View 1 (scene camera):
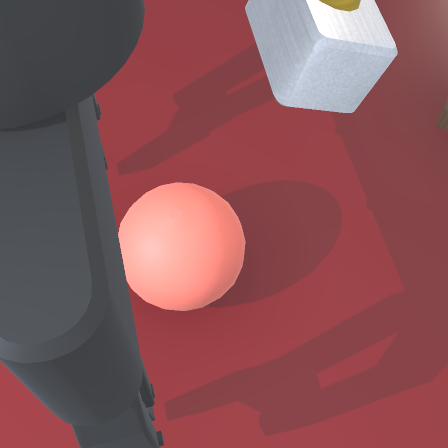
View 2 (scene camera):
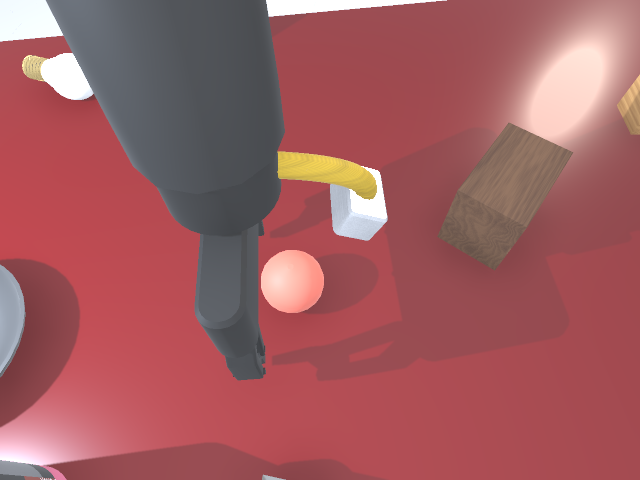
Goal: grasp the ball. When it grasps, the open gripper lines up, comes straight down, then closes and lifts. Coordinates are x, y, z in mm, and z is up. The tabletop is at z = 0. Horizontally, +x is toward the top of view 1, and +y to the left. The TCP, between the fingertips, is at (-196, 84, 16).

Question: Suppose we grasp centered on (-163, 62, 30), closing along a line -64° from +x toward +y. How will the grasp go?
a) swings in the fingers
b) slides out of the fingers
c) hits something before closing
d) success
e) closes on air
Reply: b
